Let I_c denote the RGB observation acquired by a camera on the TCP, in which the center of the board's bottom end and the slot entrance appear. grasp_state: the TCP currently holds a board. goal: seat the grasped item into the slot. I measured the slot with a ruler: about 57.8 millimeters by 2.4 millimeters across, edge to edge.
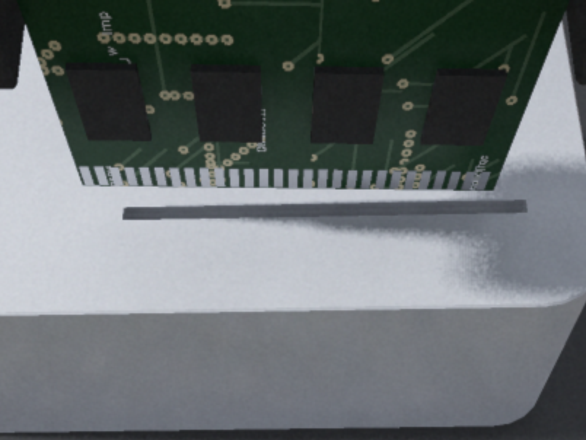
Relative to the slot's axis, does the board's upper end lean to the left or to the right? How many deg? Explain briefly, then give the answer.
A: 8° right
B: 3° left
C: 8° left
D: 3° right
Bottom at [289, 184]
20 mm back along its center line: [291, 65]
If it were straight, that would be at [284, 46]
The difference has a component of 7.5 px to the right
At about 8.69 px/mm, that's 7.5 / 8.69 = 0.9 mm
Its upper end leans asin(0.9 / 20) = 3° that way, so its bottom points to the left
Final answer: D
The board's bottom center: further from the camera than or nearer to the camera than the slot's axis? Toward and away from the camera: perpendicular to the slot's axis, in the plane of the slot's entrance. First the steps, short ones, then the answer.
Bottom at [289, 184], slot at [323, 210]
Gap along the axis ≈ 3.8 mm
Pushed straight in, it lands at [289, 205]
Its miss has a component of 5.5 px further from the camera
Scale that way ≈ 5.43 px/mm
Offset = 5.5 / 5.43 = 1.0 mm
Final answer: further
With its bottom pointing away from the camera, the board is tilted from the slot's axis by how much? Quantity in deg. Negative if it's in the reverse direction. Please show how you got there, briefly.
Bottom at [289, 184]
20 mm back along its center line: [291, 65]
If it were straight, that would be at [284, 46]
The difference has a component of 17.5 px nearer to the camera
At about 6.19 px/mm, that's 17.5 / 6.19 = 2.8 mm
Its upper end leans asin(2.8 / 20) = 8° that way, so its bottom points further from the camera
Final answer: 8
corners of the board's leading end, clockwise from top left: [89, 176], [486, 181], [487, 191], [89, 186]
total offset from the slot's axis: 5.0 mm
